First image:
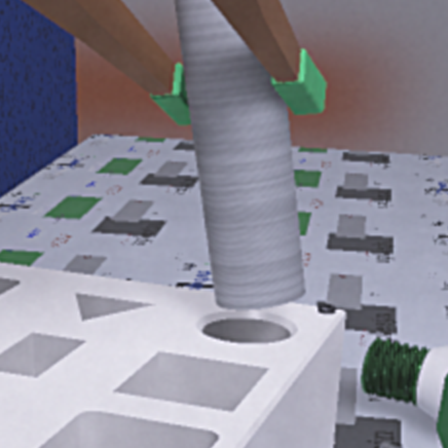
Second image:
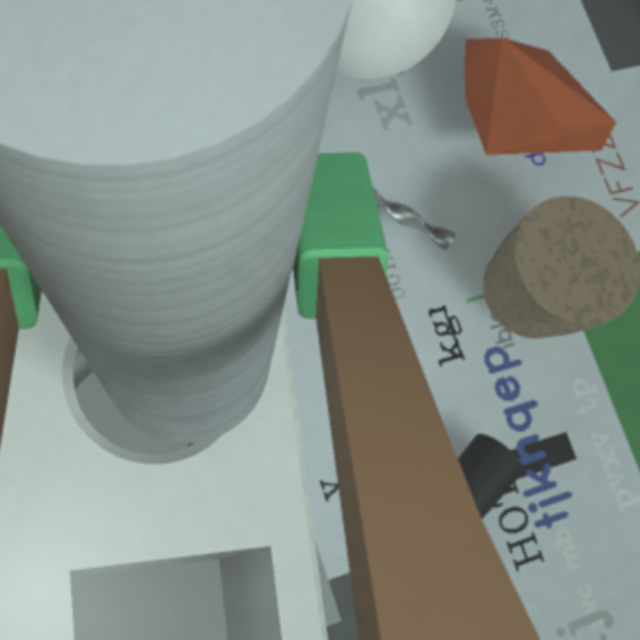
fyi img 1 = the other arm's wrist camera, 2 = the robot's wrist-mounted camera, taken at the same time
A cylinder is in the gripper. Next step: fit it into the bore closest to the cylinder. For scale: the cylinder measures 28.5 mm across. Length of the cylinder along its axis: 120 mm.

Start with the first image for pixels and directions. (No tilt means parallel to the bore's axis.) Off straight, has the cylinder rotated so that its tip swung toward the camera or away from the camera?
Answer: Toward the camera
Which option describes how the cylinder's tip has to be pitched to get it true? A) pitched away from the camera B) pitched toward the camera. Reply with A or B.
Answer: A
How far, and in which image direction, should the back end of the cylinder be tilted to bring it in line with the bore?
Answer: 10° to the right
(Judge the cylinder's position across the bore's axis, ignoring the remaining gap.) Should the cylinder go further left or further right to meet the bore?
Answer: left
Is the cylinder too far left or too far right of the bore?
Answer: right
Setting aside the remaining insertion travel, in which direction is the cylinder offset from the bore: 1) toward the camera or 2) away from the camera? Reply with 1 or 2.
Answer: 1
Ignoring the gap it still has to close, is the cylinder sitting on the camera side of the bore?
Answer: Yes
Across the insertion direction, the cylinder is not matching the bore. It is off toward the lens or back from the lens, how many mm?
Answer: Toward the lens, 1.5 mm.
